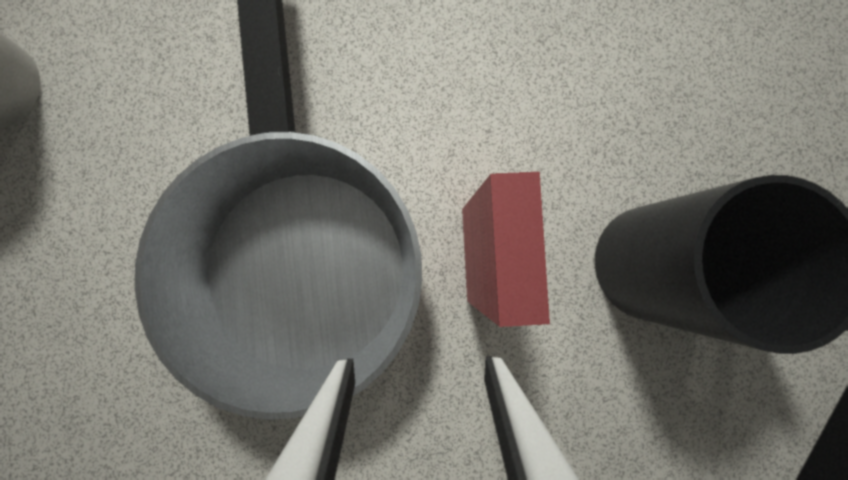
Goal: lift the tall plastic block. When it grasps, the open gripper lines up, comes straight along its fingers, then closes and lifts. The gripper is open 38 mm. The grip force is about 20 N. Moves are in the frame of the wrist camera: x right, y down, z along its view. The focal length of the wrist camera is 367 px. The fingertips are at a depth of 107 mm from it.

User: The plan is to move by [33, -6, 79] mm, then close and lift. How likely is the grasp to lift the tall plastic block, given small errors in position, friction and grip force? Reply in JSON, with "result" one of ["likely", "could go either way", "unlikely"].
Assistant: {"result": "could go either way"}

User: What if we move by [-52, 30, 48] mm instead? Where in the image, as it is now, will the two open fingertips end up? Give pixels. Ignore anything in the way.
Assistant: [254, 401] and [344, 399]

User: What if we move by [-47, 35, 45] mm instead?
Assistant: [262, 415] and [354, 413]

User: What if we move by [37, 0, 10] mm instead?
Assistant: [477, 359] and [595, 357]

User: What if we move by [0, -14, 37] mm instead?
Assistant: [372, 302] and [469, 300]
